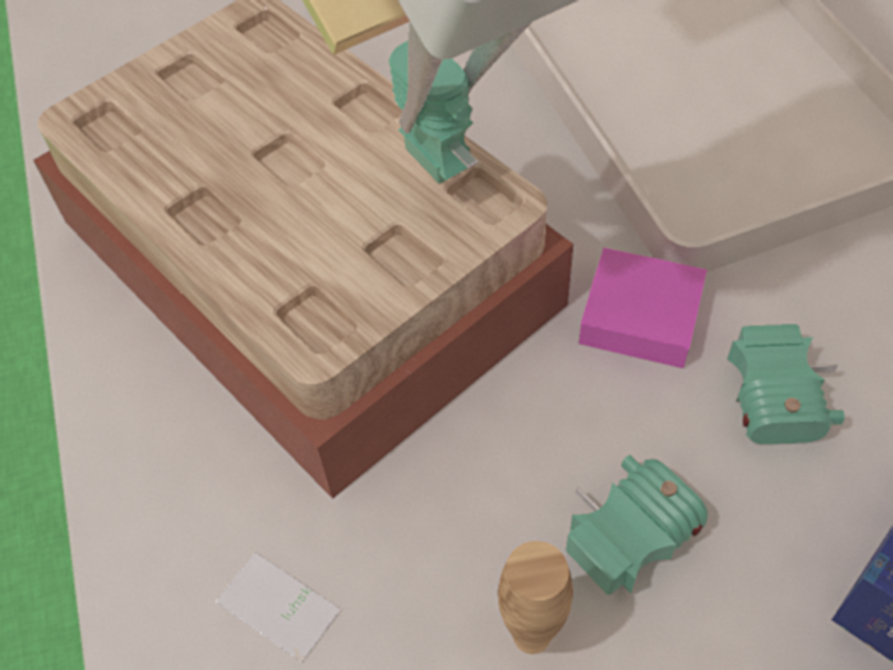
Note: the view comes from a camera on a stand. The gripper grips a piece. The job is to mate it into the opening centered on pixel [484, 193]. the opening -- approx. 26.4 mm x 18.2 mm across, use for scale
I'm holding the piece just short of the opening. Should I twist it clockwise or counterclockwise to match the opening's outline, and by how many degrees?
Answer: Counterclockwise, 8 degrees.
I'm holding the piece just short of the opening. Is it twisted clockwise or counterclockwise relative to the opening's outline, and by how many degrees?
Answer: Clockwise, 8 degrees.
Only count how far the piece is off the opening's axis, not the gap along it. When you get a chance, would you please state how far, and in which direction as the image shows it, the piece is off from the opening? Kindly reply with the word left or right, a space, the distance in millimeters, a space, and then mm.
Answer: left 17.0 mm
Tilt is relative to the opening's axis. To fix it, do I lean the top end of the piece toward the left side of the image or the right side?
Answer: Right side
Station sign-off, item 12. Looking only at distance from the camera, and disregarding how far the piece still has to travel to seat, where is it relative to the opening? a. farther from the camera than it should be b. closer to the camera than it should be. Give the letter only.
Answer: a
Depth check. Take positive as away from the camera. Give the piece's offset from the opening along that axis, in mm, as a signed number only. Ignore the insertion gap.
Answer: +6.3
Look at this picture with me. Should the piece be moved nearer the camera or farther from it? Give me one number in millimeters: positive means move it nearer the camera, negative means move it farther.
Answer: +6.3 mm
